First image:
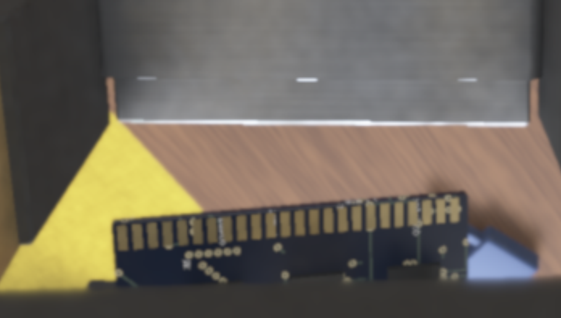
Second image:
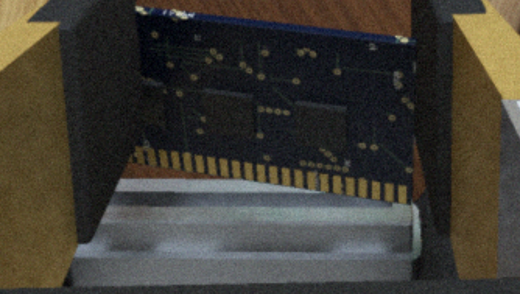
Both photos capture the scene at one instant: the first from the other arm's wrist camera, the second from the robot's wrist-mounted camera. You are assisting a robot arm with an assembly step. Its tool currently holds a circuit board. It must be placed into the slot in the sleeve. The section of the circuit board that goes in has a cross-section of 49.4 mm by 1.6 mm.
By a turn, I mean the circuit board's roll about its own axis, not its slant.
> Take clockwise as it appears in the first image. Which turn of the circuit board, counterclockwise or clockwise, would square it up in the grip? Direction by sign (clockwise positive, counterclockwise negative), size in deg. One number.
14
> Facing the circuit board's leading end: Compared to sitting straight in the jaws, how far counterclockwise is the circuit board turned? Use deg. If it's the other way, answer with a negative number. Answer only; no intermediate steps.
14
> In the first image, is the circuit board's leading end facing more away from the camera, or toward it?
toward
